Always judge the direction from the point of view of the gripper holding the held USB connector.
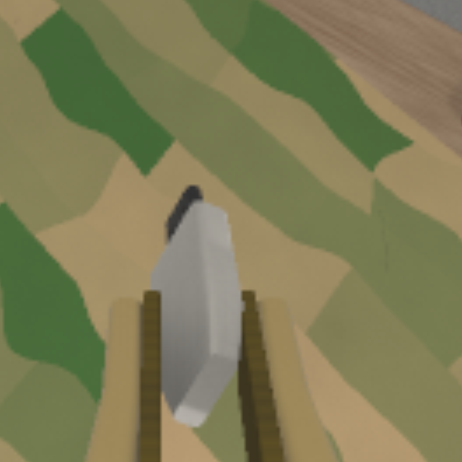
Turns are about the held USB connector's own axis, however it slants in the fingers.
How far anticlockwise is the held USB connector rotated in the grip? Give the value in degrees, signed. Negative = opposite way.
-27

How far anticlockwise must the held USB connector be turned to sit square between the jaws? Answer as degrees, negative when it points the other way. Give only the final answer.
+27
